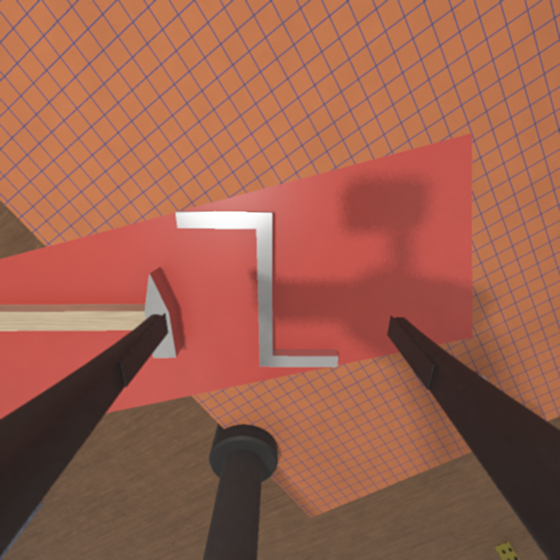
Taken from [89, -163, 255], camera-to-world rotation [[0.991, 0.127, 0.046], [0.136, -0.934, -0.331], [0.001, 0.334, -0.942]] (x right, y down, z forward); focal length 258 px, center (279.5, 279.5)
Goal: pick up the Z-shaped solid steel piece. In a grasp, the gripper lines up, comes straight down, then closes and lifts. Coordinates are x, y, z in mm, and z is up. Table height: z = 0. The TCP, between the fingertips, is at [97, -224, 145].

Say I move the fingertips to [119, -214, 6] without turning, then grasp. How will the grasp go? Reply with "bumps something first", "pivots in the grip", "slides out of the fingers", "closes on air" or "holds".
pivots in the grip

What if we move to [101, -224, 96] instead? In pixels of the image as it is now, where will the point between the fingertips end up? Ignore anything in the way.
[284, 287]

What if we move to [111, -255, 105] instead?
[292, 337]

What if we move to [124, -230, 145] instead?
[330, 342]

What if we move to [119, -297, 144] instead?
[298, 437]
